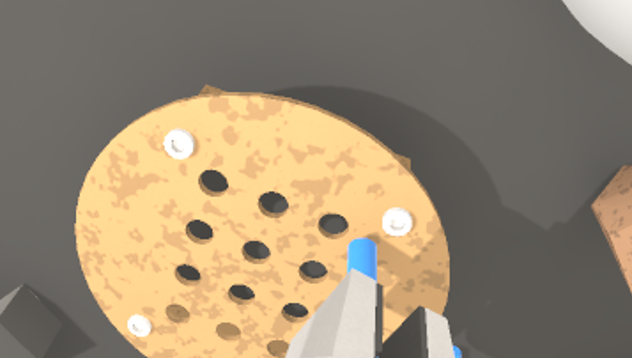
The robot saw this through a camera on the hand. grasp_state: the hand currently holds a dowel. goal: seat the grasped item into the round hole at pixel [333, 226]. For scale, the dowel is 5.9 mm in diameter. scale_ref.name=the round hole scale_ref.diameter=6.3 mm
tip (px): (362,246)
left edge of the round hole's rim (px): (317,224)
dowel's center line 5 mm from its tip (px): (362,265)
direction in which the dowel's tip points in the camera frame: [0.02, -0.64, 0.77]
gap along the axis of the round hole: 0.16 cm
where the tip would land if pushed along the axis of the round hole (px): (362,242)
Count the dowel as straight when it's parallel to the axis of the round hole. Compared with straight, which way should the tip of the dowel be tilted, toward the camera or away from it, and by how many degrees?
Away from the camera, 12°
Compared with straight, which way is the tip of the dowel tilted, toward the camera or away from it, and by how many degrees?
Toward the camera, 12°
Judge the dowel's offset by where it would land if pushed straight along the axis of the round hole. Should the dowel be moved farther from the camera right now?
No
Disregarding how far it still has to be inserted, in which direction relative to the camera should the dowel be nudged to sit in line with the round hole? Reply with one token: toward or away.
toward
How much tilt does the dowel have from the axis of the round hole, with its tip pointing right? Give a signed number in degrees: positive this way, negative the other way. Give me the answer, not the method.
-3
